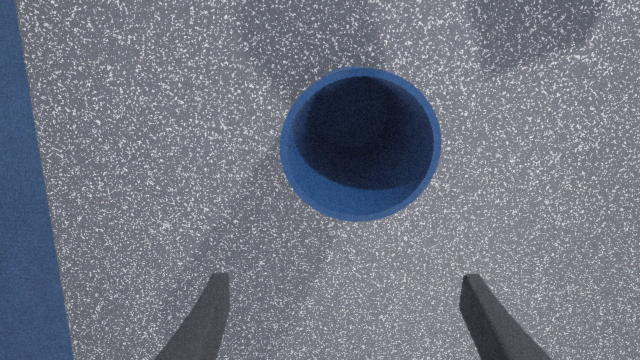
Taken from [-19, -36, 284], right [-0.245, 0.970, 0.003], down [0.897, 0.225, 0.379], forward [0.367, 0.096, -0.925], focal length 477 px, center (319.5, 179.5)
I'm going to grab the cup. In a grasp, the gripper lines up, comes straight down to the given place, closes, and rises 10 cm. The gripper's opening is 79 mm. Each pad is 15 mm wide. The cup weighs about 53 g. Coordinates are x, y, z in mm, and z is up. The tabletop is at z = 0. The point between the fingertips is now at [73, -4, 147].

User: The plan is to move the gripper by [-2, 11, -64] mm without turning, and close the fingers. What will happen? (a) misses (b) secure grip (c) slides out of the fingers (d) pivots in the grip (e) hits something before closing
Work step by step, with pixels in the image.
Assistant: Open fingertips: [276, 209] and [446, 210]
Their height above the table: 84 mm
Way in: clear.
Between the pads: nothing. They close 9 mm short of it.
Answer: a
